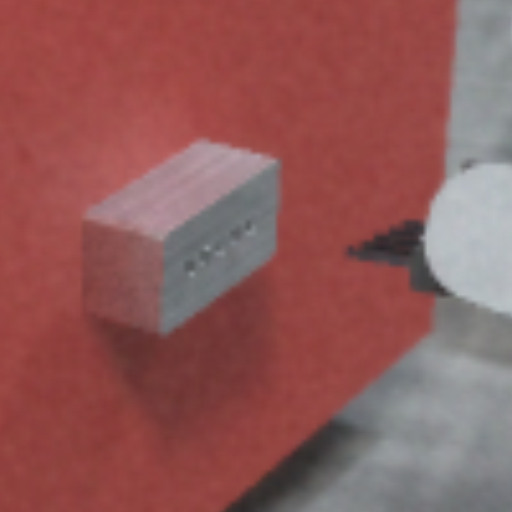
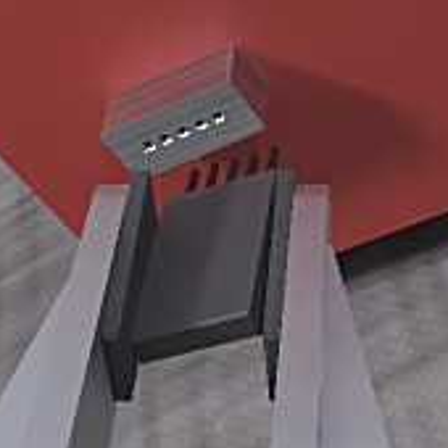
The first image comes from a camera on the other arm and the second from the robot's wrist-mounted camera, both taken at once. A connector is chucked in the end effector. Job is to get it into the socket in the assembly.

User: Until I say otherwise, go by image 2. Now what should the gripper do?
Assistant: Swing the connector's rear end 4° to the right and 4° further from the camera, pivoting on its tip. Turn it 7° anticlockwise, as seen from its rear end. Shift the connector 6.7 mm to the left and 5.3 mm further from the camera. Then push it straight in.

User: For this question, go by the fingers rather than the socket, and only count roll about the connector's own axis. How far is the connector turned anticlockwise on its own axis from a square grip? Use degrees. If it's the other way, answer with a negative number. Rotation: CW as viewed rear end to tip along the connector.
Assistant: 21

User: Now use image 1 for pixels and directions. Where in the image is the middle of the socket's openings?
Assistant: [222, 245]

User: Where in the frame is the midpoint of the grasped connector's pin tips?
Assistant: [376, 238]

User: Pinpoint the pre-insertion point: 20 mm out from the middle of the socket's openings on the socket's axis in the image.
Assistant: [449, 306]

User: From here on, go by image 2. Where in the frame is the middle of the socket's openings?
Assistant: [182, 131]

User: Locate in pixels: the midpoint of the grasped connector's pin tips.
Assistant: [234, 160]

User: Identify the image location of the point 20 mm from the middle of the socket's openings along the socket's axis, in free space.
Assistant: [162, 249]

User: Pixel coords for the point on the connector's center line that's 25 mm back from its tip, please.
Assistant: [200, 309]

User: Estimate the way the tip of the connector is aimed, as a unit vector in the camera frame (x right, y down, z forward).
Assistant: [0.05, -0.61, 0.79]

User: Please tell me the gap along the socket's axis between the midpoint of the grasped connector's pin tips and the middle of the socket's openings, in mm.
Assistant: 9.5 mm

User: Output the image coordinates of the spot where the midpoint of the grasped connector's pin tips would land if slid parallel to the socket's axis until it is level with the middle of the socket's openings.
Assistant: [241, 107]

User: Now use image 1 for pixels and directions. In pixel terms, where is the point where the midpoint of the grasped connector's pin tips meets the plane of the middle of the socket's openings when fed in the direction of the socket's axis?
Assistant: [272, 211]
